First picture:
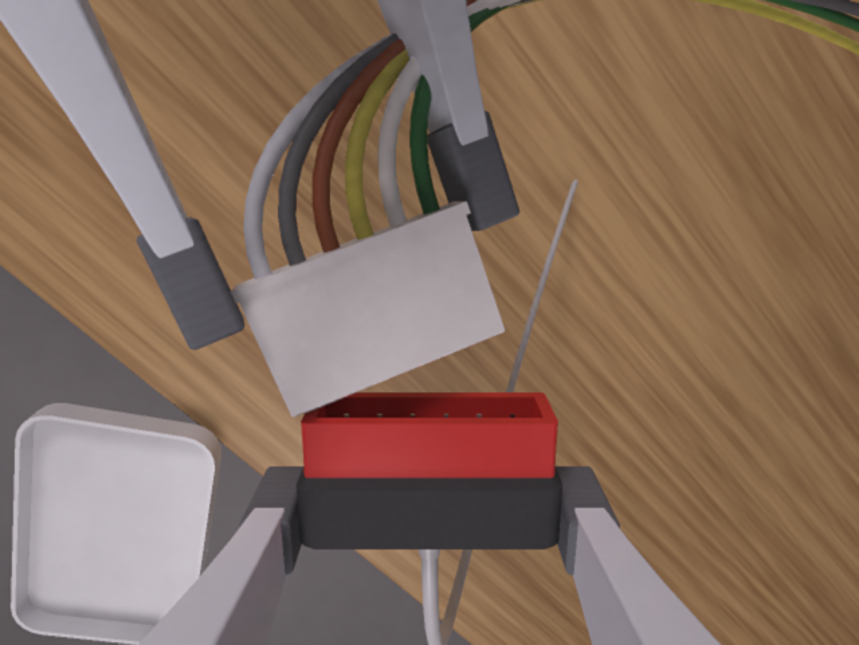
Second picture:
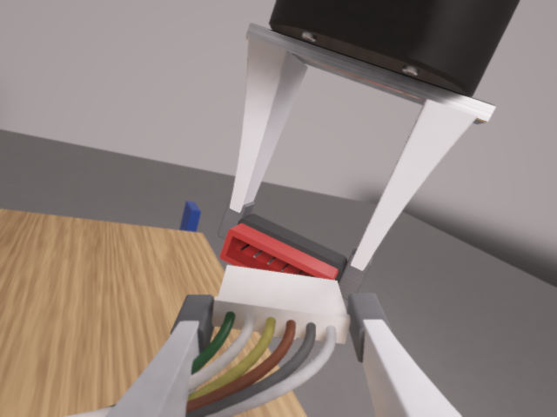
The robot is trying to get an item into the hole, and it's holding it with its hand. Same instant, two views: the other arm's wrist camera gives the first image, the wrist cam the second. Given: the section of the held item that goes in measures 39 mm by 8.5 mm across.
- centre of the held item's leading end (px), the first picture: [397, 367]
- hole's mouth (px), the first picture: [429, 406]
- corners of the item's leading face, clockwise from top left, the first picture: [295, 401], [492, 321], [505, 331], [292, 418]
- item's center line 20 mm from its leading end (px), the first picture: [356, 262]
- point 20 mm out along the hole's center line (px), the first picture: [429, 298]
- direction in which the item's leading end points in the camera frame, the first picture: [0.34, 0.91, 0.25]
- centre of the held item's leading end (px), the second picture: [280, 283]
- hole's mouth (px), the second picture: [273, 268]
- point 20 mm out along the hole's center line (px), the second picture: [253, 288]
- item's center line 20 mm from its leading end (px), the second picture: [280, 316]
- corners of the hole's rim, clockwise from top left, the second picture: [232, 235], [326, 281], [317, 302], [225, 255]
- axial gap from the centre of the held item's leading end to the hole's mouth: 7.4 mm
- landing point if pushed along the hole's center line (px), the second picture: [286, 275]
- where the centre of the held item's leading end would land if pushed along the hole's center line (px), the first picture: [398, 405]
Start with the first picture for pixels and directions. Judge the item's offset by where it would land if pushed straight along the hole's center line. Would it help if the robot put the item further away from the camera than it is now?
No
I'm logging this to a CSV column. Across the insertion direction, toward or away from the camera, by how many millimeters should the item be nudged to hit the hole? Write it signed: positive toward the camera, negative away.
0.6
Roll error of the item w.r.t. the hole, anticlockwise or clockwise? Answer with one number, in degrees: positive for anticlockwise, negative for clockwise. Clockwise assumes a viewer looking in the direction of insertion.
11
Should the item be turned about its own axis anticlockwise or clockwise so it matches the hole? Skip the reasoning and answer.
clockwise
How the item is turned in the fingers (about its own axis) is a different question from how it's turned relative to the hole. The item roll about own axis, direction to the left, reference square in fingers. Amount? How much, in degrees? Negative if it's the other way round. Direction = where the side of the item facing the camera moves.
10
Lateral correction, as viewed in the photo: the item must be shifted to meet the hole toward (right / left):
Right
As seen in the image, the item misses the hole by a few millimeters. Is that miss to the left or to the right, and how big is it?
To the left, 5.6 mm
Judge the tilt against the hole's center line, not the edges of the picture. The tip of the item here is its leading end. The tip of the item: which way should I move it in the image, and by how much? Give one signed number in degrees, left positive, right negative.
20°
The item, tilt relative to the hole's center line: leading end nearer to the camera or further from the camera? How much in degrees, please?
nearer, 1 degree
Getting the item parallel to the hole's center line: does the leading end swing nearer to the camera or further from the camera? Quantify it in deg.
further, 1 degree
